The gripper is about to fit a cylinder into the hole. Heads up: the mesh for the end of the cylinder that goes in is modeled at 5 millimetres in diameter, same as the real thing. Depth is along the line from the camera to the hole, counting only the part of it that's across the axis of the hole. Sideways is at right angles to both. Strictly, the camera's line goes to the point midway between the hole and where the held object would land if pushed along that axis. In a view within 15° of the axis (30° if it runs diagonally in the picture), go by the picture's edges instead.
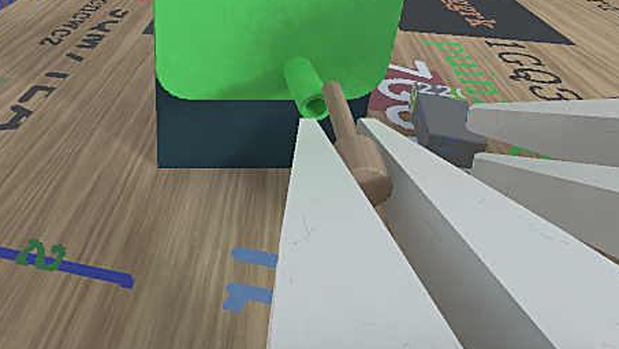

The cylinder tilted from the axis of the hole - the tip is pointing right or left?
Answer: Right

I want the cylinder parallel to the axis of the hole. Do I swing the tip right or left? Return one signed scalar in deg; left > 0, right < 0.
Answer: +6.1

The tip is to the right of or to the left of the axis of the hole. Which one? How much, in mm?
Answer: Right, 6.0 mm

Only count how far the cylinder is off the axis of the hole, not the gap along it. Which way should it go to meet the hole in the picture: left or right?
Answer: Left

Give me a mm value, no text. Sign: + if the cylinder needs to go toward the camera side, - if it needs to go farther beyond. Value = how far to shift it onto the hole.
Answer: -3.9

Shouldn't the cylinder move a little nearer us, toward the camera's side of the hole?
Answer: No

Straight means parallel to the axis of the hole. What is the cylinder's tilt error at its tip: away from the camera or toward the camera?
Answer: The tip is off by 6.8° away from the camera.

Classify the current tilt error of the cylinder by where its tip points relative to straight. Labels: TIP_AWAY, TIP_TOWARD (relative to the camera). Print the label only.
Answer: TIP_AWAY

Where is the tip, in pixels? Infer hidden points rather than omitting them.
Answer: [331, 88]

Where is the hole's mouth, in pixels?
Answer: [316, 107]

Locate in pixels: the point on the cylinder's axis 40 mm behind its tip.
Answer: [364, 184]

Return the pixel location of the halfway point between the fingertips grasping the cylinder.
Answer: [333, 129]

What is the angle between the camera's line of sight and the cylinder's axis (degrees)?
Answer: 28.9°

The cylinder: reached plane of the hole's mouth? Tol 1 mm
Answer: Yes

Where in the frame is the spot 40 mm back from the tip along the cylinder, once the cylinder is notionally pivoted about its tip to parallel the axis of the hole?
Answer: [394, 193]

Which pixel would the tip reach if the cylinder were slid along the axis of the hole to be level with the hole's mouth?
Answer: [330, 87]

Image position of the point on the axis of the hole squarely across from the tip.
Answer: [317, 108]
